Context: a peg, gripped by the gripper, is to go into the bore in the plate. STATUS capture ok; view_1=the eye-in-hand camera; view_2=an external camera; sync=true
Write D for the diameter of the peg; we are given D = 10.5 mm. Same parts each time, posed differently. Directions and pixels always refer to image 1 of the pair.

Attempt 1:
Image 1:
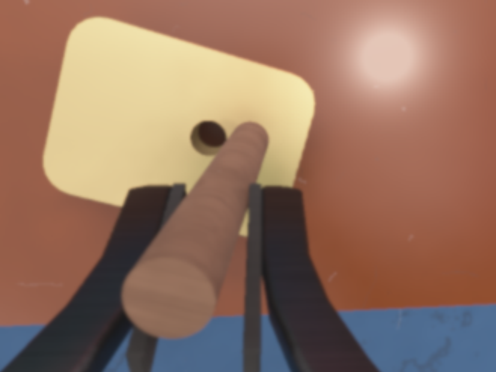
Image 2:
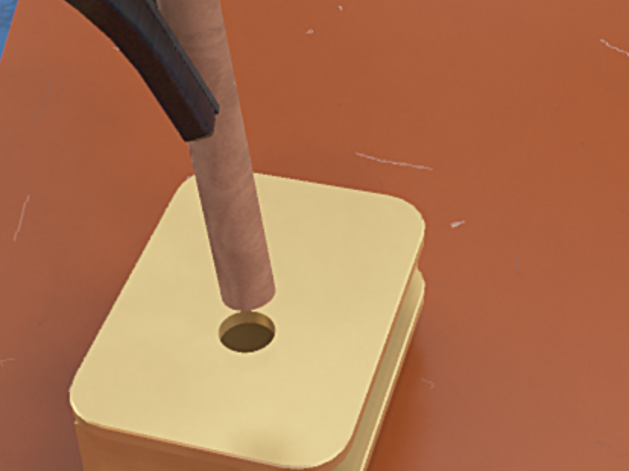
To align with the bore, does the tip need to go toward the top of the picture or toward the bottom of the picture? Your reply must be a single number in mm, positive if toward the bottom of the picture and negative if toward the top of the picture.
2.6

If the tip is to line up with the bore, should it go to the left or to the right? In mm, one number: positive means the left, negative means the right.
14.3

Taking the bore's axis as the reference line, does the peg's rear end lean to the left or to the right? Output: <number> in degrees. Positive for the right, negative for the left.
-5.7

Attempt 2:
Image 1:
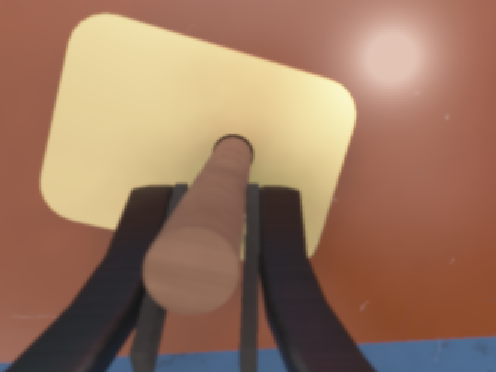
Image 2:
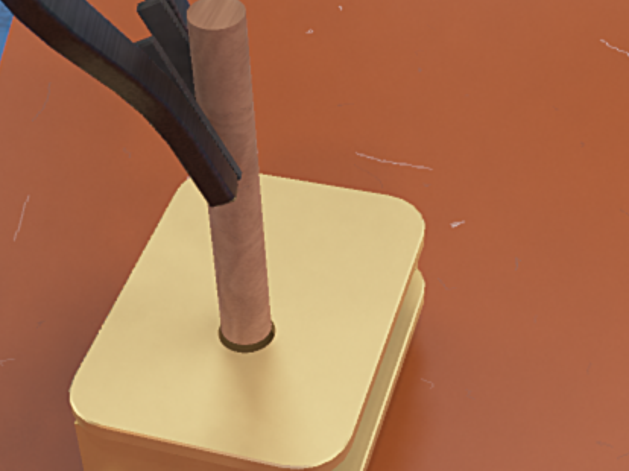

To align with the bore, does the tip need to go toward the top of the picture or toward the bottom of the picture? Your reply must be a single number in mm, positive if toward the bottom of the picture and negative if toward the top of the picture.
0.0

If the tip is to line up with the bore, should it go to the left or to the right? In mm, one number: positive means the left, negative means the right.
0.0

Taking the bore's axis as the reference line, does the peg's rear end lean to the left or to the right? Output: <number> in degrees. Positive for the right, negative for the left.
0.0

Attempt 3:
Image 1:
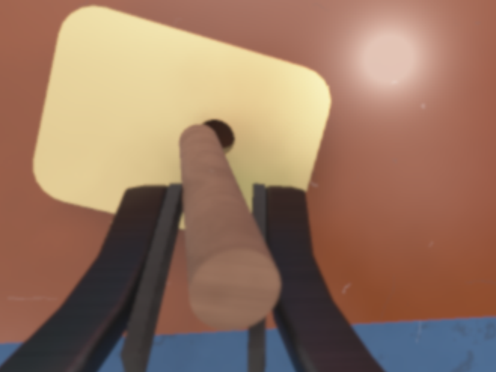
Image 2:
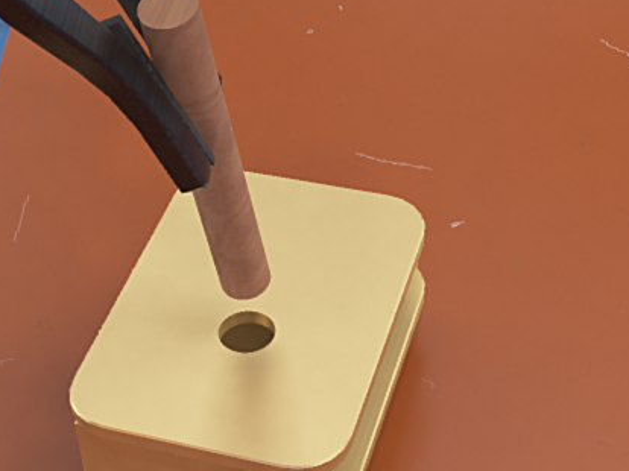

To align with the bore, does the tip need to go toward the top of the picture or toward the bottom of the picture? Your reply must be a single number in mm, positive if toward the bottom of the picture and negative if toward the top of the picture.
0.4

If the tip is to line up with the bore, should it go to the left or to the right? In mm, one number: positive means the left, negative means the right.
-3.2

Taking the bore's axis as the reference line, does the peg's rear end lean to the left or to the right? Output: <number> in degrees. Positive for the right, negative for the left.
10.1

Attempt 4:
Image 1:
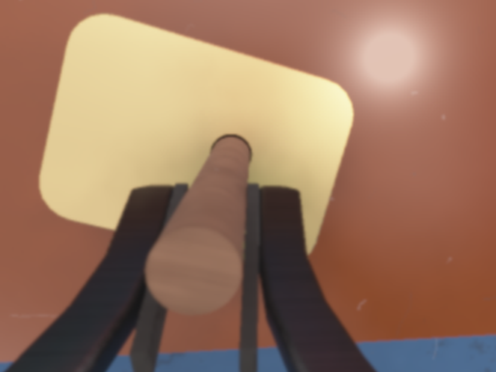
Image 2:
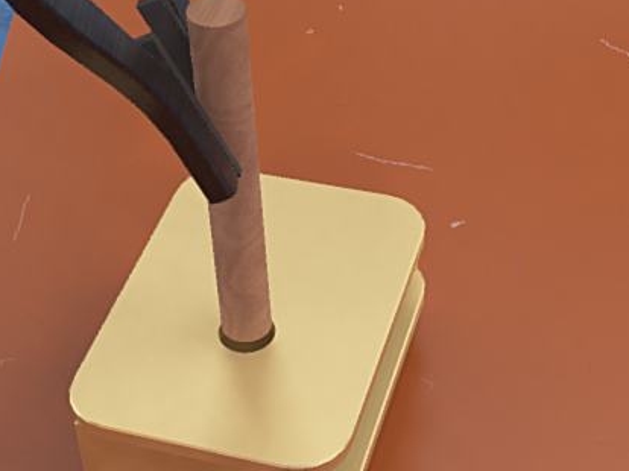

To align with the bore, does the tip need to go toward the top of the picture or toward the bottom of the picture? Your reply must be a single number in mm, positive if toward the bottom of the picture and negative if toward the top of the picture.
0.1

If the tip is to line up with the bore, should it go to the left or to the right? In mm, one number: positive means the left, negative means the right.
0.1

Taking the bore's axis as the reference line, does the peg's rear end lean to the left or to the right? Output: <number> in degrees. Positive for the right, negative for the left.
0.3
